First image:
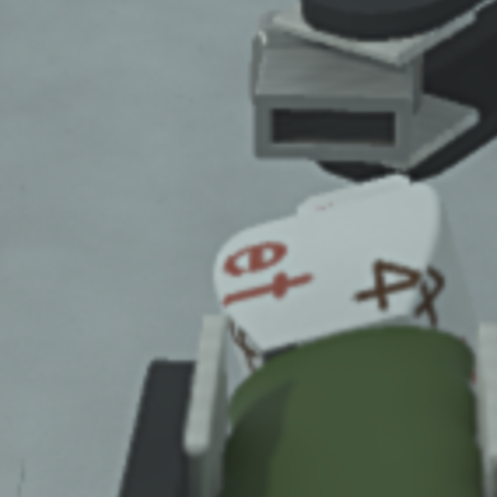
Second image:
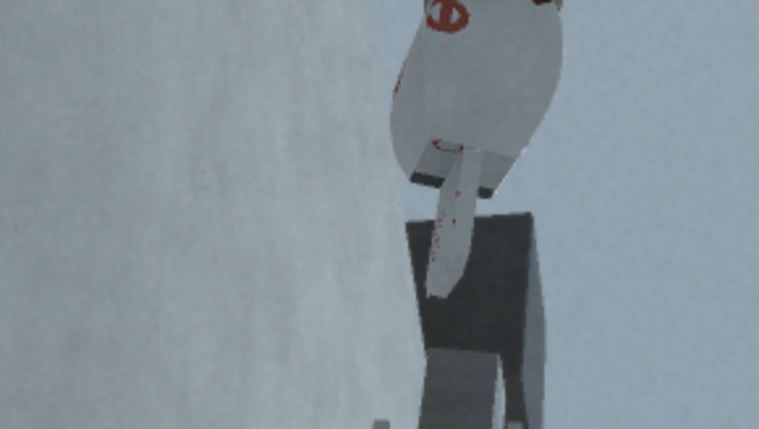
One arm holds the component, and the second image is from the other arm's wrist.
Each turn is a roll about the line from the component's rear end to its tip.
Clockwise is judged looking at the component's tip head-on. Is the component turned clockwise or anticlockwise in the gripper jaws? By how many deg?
17.8° clockwise

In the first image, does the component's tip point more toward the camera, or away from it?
Away
